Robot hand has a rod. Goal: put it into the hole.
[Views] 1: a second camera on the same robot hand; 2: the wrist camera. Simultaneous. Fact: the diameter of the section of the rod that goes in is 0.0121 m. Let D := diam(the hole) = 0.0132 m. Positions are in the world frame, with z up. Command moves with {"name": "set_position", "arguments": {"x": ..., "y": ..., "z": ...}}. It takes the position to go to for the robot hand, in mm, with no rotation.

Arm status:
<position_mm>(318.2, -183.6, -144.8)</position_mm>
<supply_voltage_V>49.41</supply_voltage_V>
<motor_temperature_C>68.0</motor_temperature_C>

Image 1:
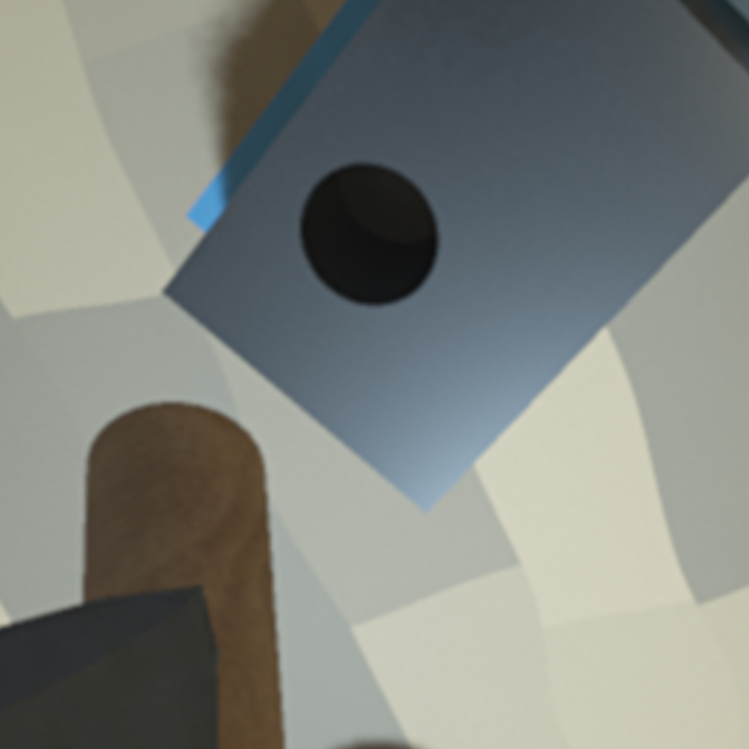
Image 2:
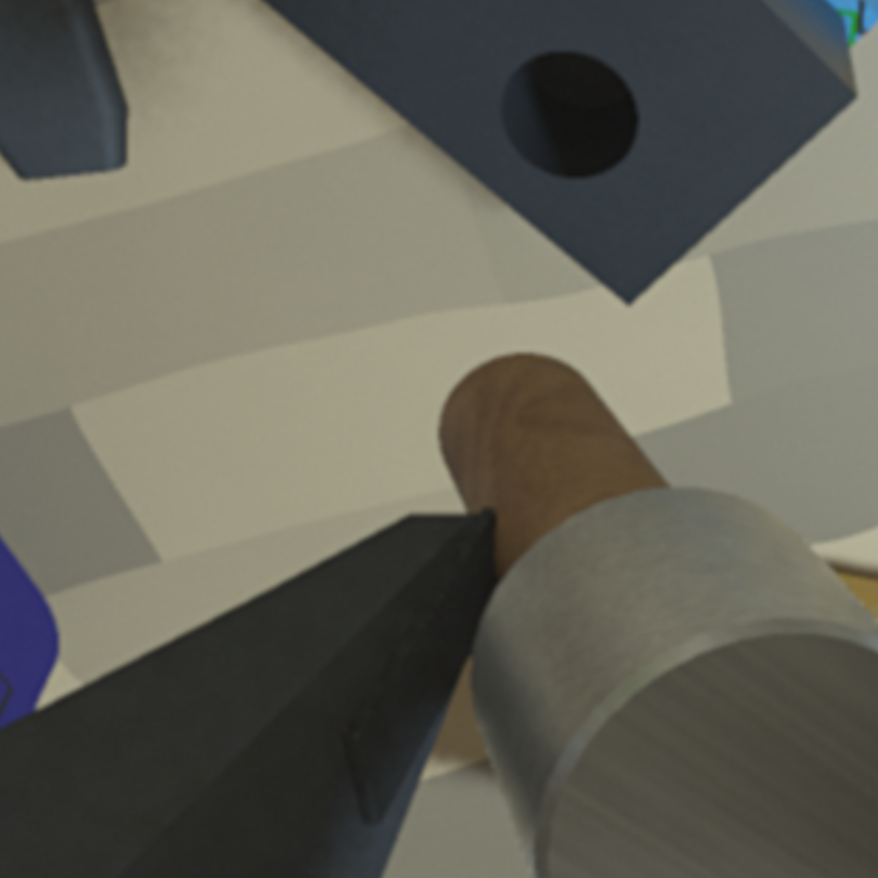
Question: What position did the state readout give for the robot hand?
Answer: (318.2, -183.6, -144.8)
